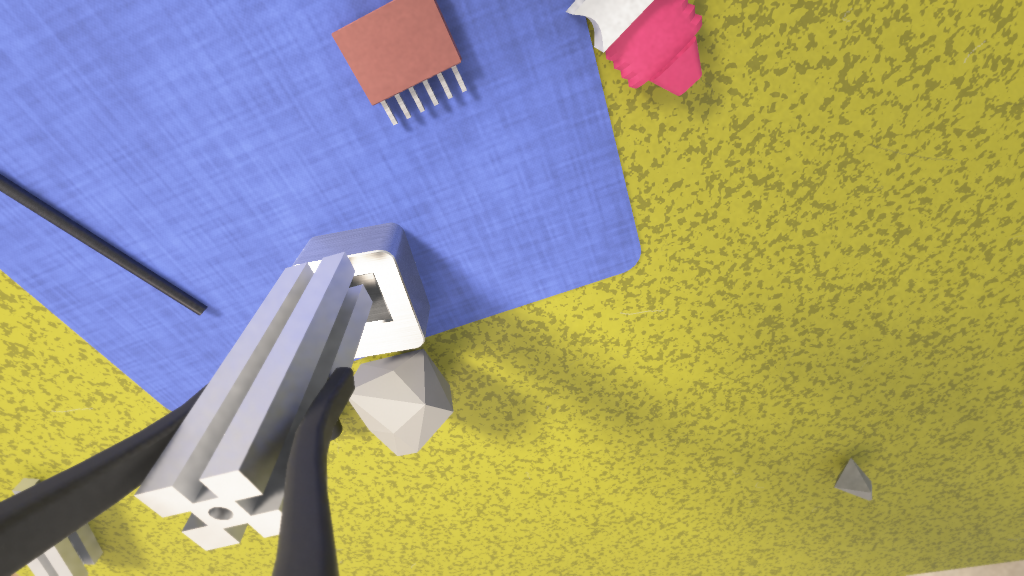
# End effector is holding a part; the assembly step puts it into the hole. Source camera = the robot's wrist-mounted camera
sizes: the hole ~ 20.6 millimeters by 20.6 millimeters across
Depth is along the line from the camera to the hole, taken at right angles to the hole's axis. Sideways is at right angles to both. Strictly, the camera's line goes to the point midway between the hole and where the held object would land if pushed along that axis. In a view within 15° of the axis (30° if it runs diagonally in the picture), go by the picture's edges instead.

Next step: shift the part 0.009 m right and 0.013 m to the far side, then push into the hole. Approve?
No. Twist the part 5 deg clockwise, as seen from its tail end. Then make that move, and guide it straight in.
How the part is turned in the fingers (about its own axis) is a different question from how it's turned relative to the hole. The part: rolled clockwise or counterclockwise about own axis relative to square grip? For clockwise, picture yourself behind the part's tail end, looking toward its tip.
Counterclockwise
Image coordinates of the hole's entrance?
[354, 302]
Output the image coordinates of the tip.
[330, 285]
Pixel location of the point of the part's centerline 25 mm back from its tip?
[306, 335]
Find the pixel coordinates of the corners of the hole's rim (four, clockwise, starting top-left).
[316, 284], [372, 274], [390, 319], [338, 328]
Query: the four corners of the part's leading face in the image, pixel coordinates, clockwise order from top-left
[285, 268], [345, 251], [372, 301], [317, 316]
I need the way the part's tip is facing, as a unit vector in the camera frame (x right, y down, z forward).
[-0.07, -0.55, 0.83]
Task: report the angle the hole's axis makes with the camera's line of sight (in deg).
38
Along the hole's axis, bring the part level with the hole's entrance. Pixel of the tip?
[341, 264]
